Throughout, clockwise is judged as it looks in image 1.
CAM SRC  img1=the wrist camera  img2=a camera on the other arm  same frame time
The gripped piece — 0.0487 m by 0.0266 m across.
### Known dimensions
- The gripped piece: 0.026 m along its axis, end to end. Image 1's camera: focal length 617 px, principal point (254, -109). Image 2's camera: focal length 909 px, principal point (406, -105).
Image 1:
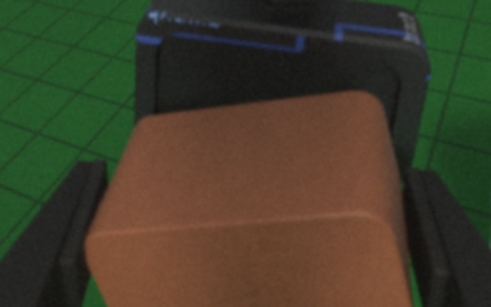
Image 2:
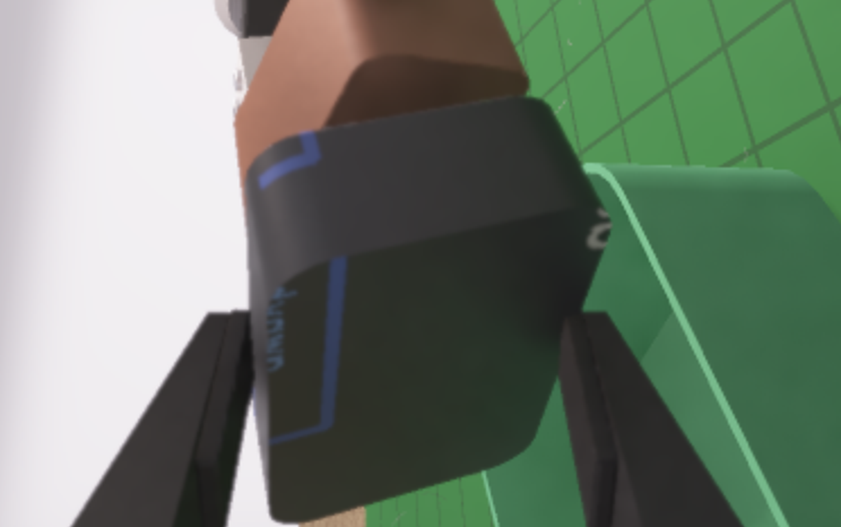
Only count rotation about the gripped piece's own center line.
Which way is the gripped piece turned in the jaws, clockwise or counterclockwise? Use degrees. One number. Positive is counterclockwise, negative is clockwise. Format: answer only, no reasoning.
15.8
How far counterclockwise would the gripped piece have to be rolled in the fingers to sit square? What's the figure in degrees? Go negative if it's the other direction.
-15.8
